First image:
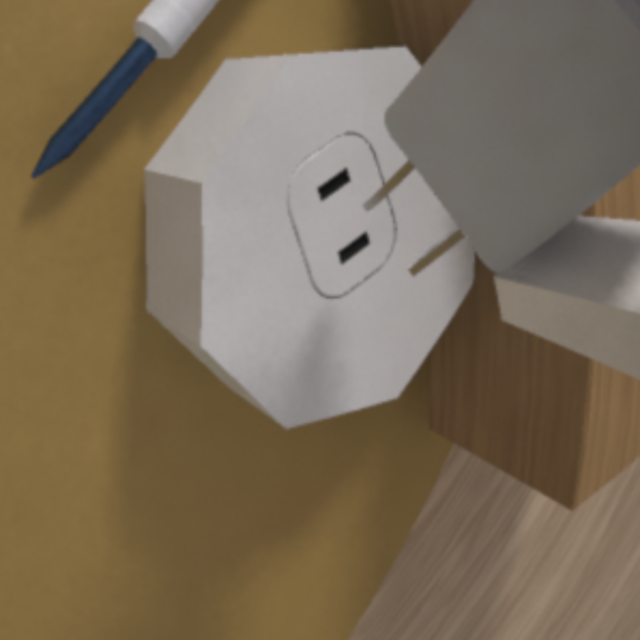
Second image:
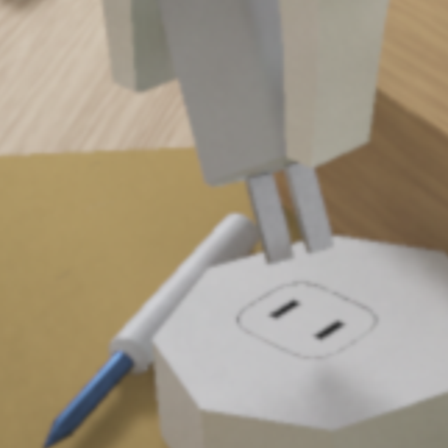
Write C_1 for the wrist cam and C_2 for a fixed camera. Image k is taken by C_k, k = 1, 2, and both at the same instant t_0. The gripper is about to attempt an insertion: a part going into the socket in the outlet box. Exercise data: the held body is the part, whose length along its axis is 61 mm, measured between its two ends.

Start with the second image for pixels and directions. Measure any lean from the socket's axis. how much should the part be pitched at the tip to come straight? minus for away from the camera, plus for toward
-33°

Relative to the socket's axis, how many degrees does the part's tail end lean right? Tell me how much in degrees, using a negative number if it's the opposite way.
-11

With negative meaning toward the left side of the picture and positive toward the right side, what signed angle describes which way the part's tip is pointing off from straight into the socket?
+11°
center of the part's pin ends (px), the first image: [397, 232]
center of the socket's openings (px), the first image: [344, 216]
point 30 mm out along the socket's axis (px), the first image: [458, 244]
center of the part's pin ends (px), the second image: [300, 256]
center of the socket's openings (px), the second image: [307, 319]
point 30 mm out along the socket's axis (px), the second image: [300, 196]
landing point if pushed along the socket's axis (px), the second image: [304, 321]
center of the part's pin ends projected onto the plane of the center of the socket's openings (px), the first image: [341, 218]

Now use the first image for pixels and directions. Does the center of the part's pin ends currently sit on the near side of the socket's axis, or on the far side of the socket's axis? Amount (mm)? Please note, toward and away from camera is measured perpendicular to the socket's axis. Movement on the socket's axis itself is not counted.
near side, 1 mm
